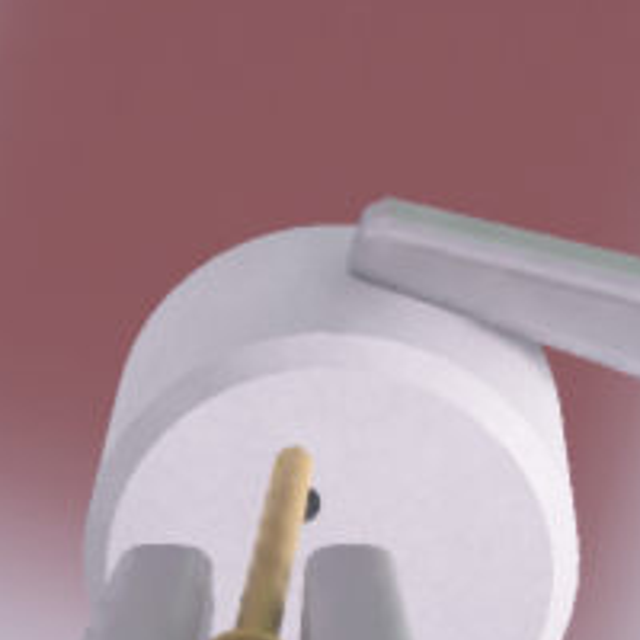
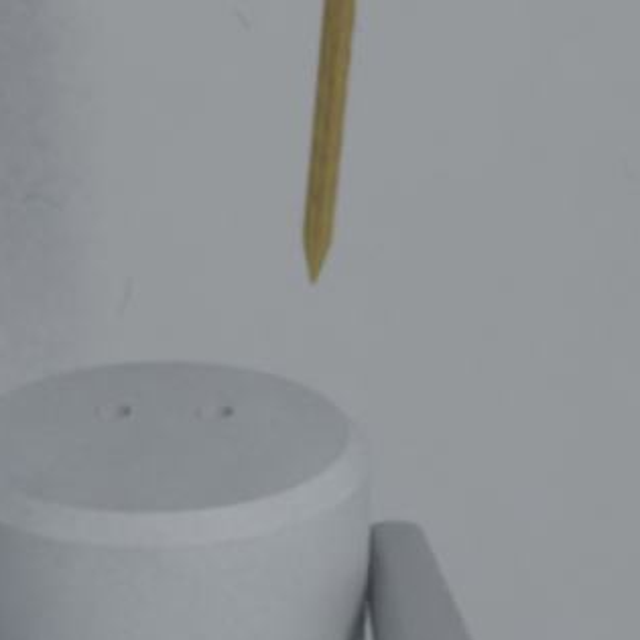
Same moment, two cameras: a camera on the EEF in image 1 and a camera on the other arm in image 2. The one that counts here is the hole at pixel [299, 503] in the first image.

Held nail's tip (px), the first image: (297, 447)
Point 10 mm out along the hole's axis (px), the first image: (294, 562)
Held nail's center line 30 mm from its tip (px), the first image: (263, 602)
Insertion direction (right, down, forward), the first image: [-0.01, -0.44, 0.90]
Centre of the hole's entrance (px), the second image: (214, 411)
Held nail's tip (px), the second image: (312, 284)
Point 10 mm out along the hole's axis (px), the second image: (213, 302)
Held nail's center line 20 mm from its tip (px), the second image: (335, 45)
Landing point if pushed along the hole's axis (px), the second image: (311, 399)
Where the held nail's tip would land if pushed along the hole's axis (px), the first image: (302, 389)

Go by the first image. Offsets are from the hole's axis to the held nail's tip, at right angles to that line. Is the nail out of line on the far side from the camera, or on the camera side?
On the camera side, 9.0 mm.

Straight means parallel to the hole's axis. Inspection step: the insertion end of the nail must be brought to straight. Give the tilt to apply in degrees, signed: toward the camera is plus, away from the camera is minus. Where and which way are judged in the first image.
5°

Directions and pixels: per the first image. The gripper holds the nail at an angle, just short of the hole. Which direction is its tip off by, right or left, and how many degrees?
Right, 2 degrees

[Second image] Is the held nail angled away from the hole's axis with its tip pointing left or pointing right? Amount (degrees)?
Left, 5 degrees

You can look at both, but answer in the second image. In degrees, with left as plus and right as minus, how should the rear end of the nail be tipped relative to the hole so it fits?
+5°

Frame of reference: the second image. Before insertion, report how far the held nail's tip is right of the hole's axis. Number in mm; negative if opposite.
8.6

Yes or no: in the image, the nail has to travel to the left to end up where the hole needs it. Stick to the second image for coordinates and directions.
Yes
